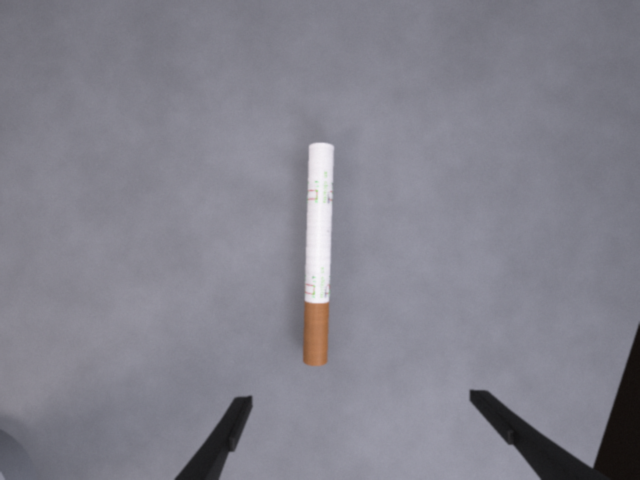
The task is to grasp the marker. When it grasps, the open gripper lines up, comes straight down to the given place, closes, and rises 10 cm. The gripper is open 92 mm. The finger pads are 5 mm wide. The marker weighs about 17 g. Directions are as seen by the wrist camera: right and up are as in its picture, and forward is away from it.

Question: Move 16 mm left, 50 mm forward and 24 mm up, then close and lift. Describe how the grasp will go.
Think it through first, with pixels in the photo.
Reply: Open fingertips: (245, 315) and (400, 311)
Their height above the table: 27 mm
Way in: clear.
Between the pads: nothing. They close 10 mm short of it.
Answer: The fingers miss it, and close on air.
